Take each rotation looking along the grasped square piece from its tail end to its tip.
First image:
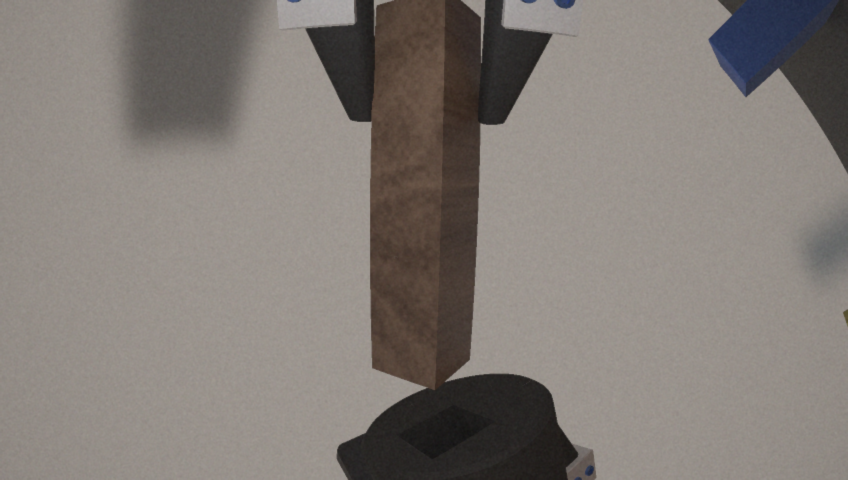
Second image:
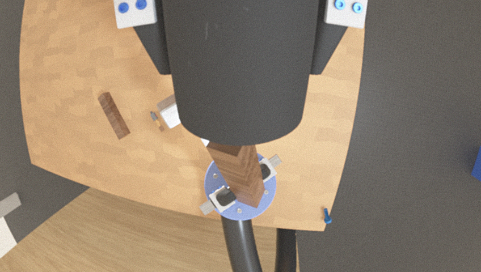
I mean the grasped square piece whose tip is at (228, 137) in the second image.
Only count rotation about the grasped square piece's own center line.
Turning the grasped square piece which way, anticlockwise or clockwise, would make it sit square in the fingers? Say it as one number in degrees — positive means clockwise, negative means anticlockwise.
-31.7
